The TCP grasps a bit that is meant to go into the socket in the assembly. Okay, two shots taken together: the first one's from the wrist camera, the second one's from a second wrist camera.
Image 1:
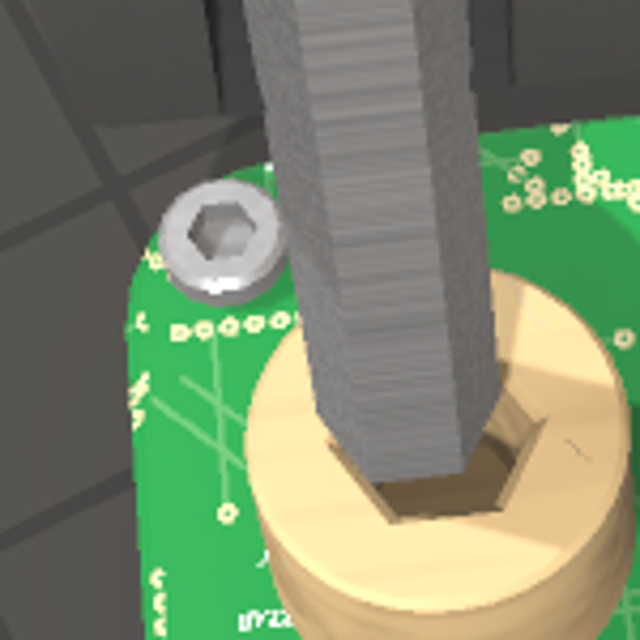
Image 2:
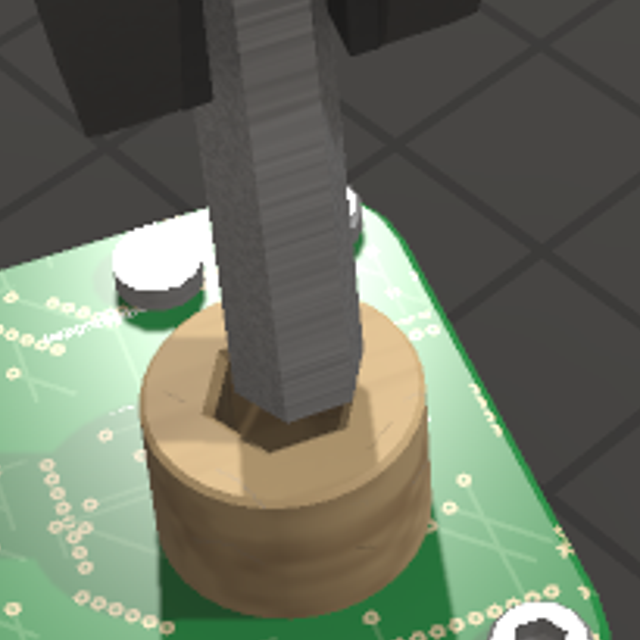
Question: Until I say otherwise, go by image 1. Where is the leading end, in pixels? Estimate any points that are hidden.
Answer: (409,410)

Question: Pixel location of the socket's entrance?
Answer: (437,428)

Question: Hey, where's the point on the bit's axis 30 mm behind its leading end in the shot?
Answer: (366,83)

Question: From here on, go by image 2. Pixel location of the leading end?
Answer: (300,375)

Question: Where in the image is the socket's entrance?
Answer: (281,389)

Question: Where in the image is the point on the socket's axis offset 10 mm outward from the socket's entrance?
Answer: (270,279)

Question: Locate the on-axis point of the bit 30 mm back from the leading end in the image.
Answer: (256,13)

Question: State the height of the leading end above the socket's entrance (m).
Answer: 0.0012 m

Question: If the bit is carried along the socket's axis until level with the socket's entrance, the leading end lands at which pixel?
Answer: (301,389)

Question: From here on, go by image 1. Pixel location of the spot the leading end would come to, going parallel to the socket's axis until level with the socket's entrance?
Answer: (411,422)

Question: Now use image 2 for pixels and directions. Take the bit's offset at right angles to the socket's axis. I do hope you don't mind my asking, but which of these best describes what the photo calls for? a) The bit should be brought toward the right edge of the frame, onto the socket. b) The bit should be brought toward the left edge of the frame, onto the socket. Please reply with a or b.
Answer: b

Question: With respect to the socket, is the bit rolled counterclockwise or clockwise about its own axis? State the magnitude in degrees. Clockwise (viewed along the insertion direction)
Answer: 0.0 degrees

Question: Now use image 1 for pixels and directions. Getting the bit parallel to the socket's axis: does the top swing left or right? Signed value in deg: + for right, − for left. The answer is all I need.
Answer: -0.6
